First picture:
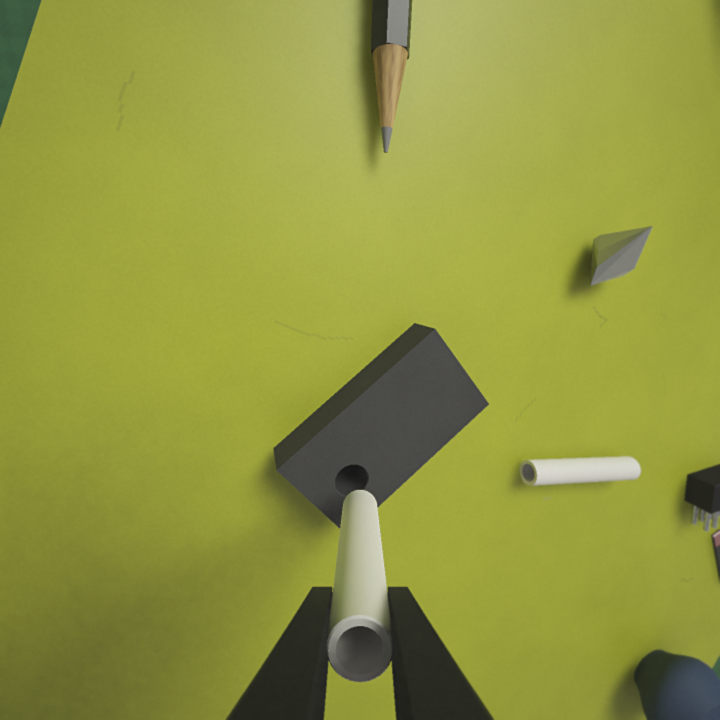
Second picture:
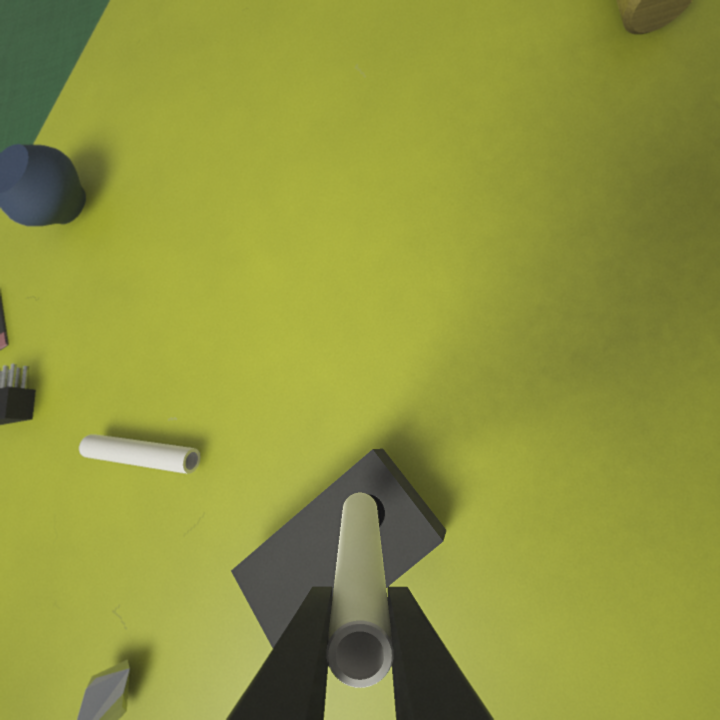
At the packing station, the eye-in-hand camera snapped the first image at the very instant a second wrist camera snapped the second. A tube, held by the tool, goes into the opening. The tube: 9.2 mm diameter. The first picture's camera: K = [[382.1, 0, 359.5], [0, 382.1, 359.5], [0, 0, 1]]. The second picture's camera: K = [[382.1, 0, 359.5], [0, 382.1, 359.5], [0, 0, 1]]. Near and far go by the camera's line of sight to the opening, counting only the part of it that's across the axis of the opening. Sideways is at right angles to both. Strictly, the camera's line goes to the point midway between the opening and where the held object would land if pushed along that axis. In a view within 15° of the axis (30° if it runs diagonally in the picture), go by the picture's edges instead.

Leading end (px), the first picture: [359, 506]
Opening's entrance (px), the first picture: [351, 480]
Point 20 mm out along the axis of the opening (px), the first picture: [373, 522]
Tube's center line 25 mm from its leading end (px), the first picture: [359, 554]
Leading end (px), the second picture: [360, 509]
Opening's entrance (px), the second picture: [368, 512]
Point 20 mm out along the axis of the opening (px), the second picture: [346, 526]
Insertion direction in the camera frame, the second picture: [0.28, 0.20, 0.94]
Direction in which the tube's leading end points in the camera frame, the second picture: [0.00, 0.00, 1.00]
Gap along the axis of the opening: 10 mm
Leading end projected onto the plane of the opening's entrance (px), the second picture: [369, 504]
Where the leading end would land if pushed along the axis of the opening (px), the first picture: [350, 487]

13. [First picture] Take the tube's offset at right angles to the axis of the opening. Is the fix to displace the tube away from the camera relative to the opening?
No

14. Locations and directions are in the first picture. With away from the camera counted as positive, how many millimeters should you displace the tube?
-2 mm

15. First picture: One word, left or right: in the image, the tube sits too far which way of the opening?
left

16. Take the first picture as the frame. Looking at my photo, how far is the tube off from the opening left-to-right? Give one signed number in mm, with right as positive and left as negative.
-1 mm

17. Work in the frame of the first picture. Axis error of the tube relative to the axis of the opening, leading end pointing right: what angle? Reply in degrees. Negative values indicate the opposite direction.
9

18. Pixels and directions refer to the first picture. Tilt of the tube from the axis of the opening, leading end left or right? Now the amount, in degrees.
9 degrees right

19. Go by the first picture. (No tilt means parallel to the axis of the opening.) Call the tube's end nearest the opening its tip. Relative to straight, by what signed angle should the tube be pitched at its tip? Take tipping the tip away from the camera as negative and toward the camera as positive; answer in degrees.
+18°

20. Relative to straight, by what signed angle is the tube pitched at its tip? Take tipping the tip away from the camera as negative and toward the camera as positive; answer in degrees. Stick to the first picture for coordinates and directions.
-18°
